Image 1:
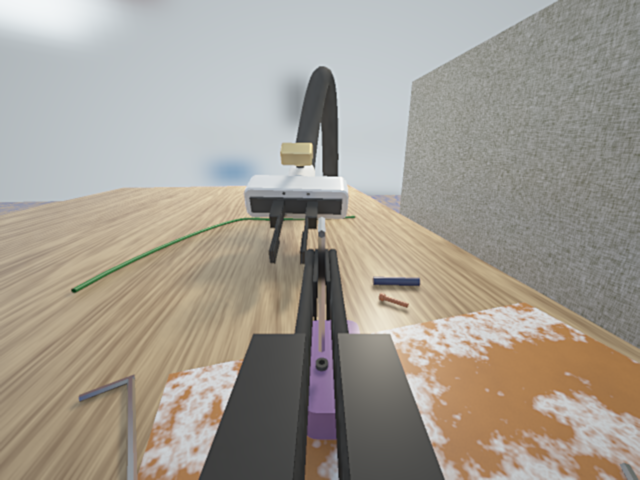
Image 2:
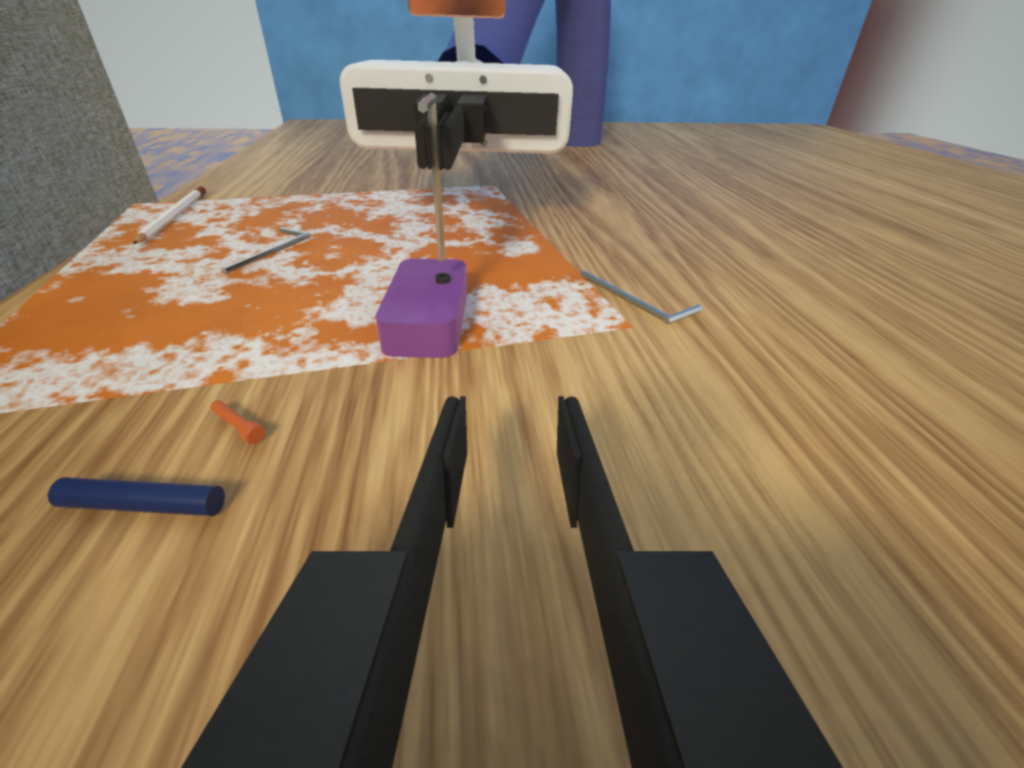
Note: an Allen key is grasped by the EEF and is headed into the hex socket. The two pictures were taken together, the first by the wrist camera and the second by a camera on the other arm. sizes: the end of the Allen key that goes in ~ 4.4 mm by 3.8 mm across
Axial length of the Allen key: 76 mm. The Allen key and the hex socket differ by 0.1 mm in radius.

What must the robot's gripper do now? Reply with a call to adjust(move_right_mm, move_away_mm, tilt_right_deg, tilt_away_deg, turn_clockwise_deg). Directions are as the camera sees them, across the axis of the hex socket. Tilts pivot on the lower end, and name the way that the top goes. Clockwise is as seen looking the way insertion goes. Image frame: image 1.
adjust(0.1, -0.1, 0, 0, 0)
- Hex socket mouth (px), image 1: (321, 362)
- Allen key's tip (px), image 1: (321, 350)
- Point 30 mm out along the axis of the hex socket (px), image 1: (321, 320)
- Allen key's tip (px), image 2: (441, 259)
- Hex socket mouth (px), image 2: (442, 275)
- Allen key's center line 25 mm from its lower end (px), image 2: (438, 211)
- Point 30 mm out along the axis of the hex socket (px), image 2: (439, 219)
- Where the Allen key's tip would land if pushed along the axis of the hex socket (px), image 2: (442, 275)
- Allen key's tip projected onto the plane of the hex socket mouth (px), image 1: (321, 362)
